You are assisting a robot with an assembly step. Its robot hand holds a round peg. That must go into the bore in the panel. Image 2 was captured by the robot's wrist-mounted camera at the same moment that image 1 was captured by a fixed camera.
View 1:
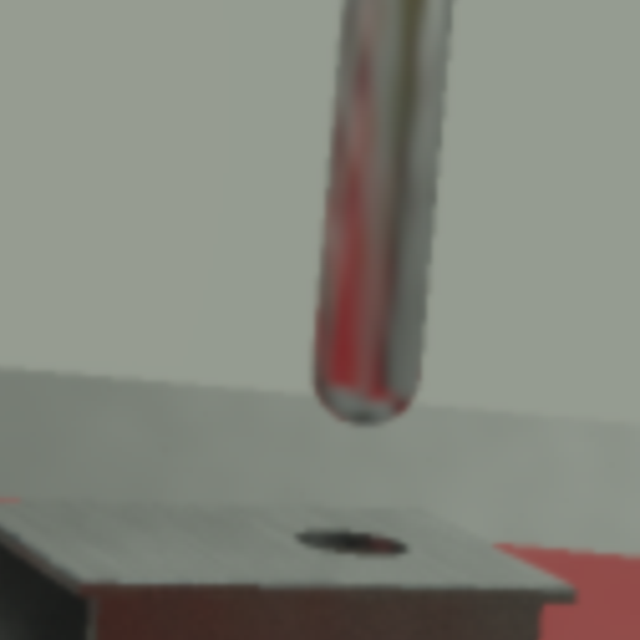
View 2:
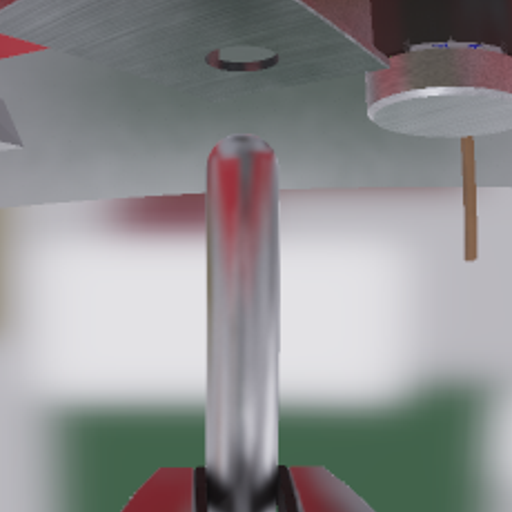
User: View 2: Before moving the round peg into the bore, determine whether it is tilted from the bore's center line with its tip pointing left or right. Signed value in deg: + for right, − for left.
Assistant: 0
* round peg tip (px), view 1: (361, 424)
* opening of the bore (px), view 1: (352, 543)
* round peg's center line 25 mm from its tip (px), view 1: (377, 231)
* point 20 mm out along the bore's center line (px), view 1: (366, 389)
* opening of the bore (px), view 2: (242, 59)
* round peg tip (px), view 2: (242, 134)
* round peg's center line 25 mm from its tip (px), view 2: (243, 266)
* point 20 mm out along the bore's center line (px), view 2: (243, 158)
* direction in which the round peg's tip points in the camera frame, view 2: [0.00, -1.00, -0.06]
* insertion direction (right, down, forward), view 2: [0.00, -1.00, -0.06]
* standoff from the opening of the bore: 15.4 mm
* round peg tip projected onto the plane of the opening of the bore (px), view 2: (240, 59)
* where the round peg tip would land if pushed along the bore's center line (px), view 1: (350, 543)
